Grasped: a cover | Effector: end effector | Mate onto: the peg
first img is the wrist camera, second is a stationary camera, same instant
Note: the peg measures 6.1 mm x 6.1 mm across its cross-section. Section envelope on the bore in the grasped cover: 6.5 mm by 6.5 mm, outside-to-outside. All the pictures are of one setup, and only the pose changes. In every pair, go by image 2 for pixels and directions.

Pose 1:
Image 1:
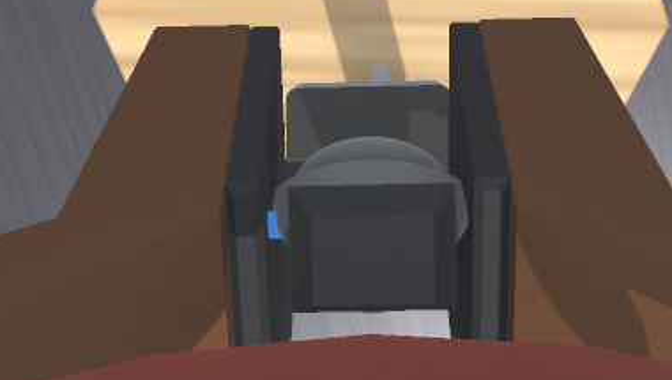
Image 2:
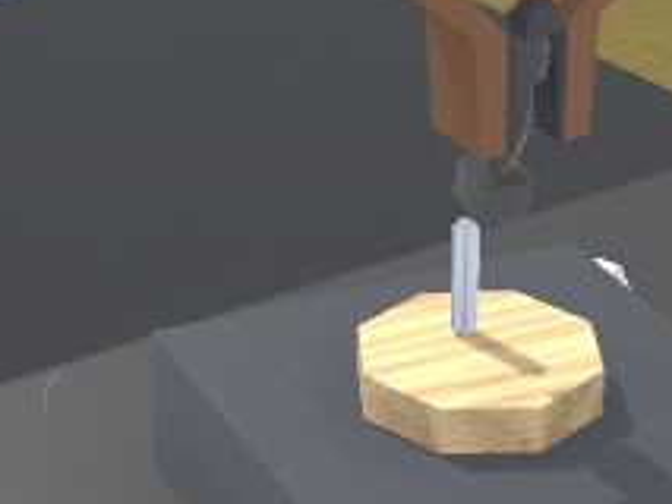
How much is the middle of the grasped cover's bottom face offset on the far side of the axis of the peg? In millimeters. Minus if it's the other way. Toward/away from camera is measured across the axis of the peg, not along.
-5.7
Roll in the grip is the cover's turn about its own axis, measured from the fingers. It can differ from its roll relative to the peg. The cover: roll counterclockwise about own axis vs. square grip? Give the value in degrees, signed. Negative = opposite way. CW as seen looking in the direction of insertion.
0
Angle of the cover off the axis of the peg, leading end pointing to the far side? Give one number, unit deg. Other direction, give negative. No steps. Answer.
+16
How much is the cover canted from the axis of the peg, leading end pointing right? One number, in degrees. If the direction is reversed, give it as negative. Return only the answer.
-9
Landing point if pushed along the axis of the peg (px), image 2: (487, 232)

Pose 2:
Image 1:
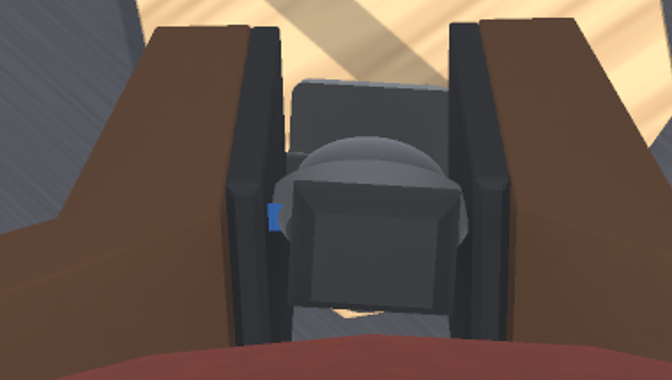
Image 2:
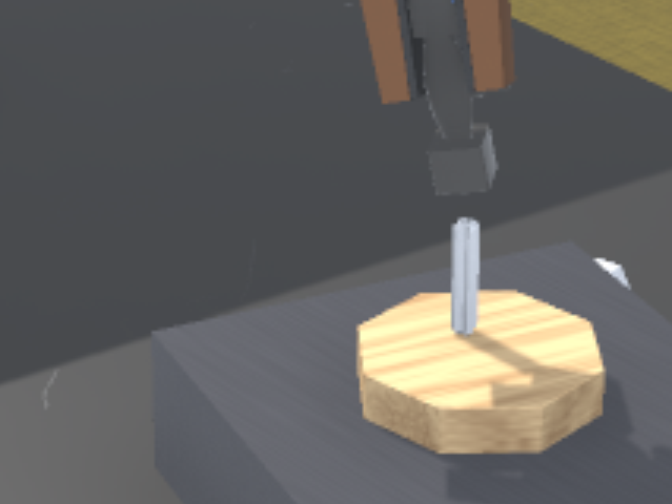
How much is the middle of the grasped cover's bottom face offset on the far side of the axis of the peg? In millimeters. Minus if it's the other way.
+1.4
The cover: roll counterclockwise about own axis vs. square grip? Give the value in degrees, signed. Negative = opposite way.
-5
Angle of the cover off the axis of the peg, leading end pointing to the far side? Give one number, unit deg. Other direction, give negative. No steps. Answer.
0
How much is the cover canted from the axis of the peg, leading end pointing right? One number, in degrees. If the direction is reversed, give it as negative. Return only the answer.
+12
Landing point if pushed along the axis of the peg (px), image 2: (465, 217)

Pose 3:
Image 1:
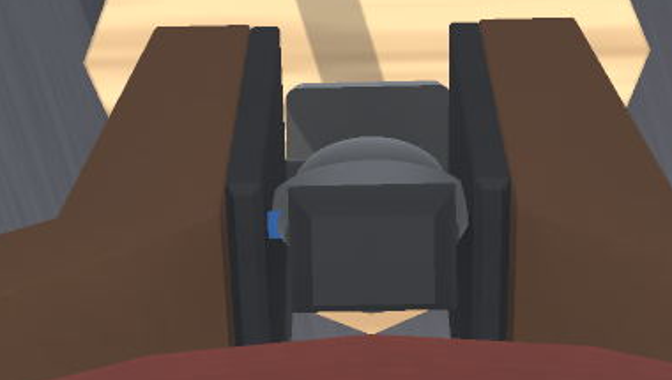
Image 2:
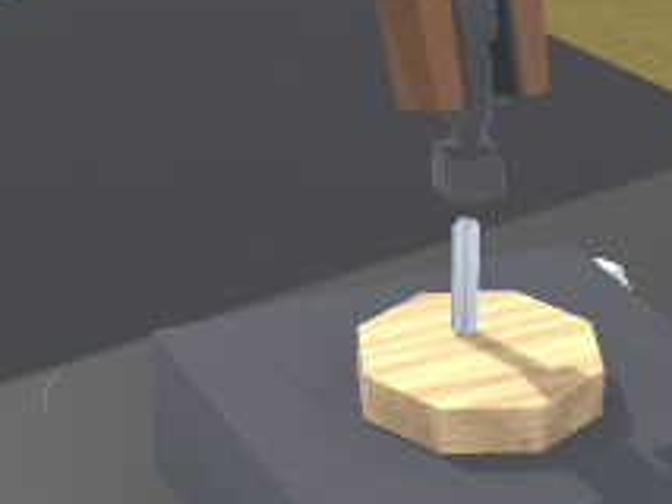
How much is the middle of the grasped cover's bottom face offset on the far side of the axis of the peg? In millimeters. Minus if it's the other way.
0.0
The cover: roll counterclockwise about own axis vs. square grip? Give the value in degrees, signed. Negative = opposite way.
0
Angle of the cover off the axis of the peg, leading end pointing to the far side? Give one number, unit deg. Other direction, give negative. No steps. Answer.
0
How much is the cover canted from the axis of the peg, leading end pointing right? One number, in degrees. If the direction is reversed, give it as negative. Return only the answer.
0
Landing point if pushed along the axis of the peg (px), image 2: (467, 220)

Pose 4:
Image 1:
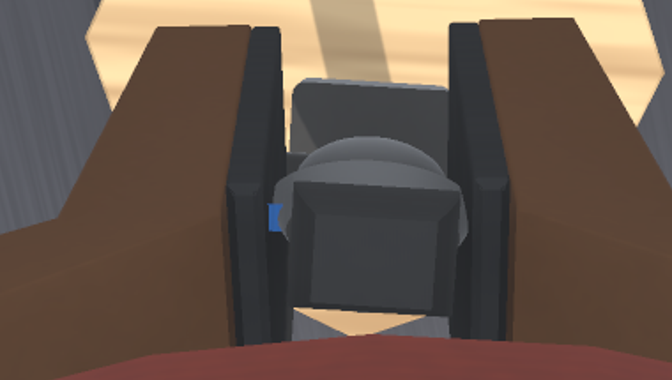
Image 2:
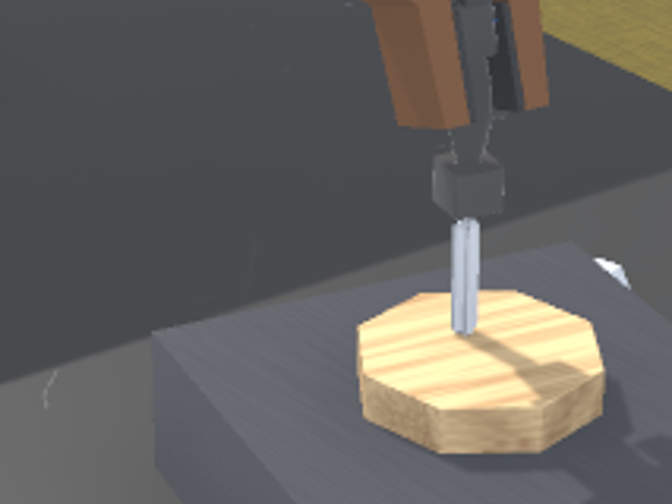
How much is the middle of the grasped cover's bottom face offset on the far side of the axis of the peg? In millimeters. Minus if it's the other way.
+0.2
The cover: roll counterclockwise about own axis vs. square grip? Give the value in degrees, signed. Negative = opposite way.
-5
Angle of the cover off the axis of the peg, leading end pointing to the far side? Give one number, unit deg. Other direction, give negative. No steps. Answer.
0
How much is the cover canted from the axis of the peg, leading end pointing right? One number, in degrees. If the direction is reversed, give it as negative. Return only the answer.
0
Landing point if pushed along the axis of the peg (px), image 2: (467, 219)
